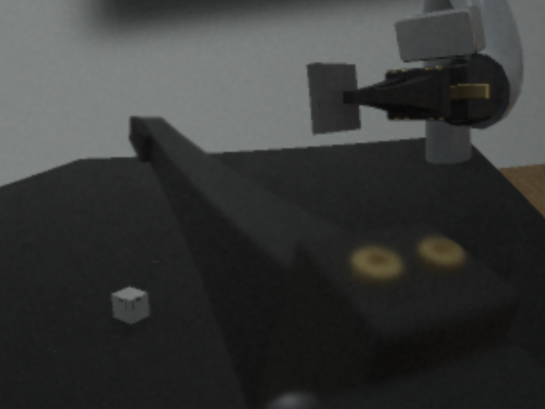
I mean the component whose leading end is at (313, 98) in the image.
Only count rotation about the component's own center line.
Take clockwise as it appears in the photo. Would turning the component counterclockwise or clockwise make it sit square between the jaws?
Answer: clockwise
